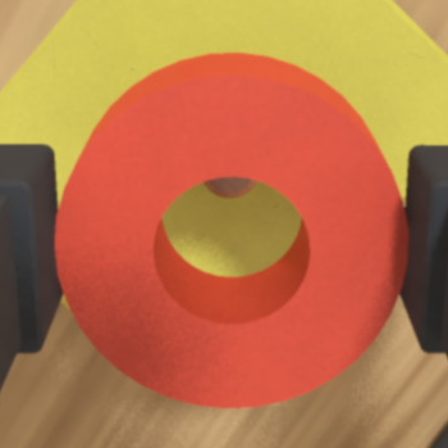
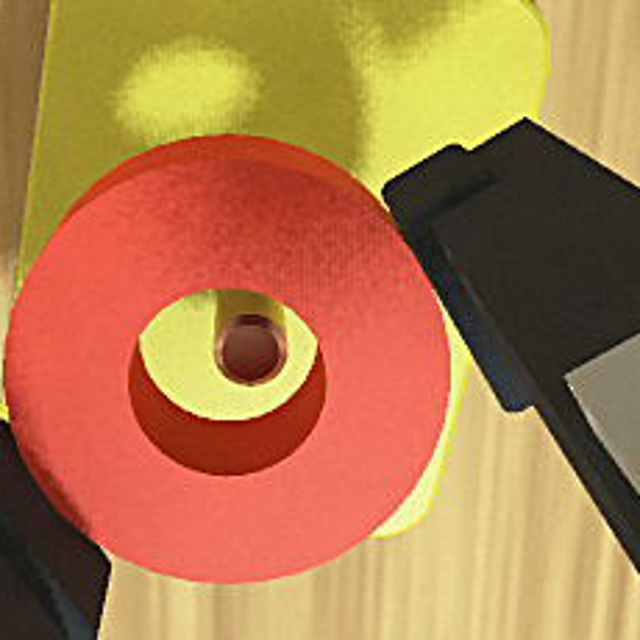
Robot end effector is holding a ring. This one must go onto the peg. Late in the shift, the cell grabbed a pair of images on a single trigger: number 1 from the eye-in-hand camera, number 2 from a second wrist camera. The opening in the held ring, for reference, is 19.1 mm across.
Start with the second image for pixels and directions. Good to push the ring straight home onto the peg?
Yes. It's lined up and straight, so slide it straight on.
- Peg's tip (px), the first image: (229, 171)
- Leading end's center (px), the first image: (231, 211)
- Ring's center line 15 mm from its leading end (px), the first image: (231, 250)
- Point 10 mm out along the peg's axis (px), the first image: (229, 192)
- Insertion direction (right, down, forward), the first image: [-0.01, -0.36, 0.93]
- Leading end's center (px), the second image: (228, 337)
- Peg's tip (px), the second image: (250, 353)
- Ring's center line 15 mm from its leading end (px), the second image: (227, 382)
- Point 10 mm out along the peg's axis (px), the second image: (251, 382)
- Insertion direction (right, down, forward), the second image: [-0.01, -0.37, 0.93]
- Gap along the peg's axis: 5 mm
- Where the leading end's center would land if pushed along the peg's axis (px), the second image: (228, 323)
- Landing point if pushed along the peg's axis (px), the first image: (231, 200)
